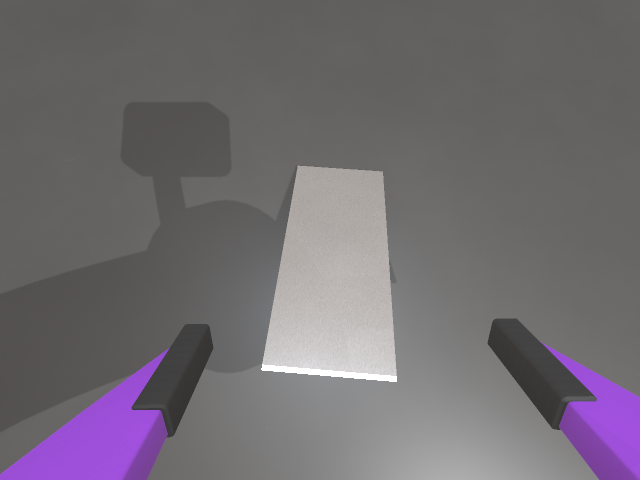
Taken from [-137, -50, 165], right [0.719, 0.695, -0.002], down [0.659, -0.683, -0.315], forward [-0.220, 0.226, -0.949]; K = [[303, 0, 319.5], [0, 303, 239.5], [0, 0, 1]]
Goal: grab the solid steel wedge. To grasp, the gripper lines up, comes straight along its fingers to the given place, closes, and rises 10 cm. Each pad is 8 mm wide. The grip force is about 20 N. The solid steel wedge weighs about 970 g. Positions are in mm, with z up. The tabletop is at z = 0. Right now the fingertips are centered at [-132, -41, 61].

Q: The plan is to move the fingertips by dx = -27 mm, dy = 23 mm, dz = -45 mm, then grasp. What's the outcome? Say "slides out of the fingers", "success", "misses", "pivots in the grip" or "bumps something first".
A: success

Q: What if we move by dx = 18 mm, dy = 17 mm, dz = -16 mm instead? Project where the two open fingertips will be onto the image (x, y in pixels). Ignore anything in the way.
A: [293, 337] and [533, 333]

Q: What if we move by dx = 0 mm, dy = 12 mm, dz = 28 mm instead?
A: [212, 297] and [576, 291]

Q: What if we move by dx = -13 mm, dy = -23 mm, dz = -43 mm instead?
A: [186, 355] and [386, 351]
